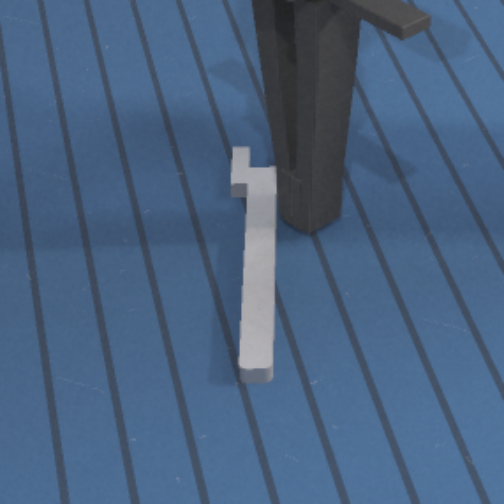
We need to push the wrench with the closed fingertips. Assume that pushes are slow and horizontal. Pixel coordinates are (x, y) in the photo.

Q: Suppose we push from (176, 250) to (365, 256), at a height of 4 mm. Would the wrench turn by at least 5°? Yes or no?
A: Yes
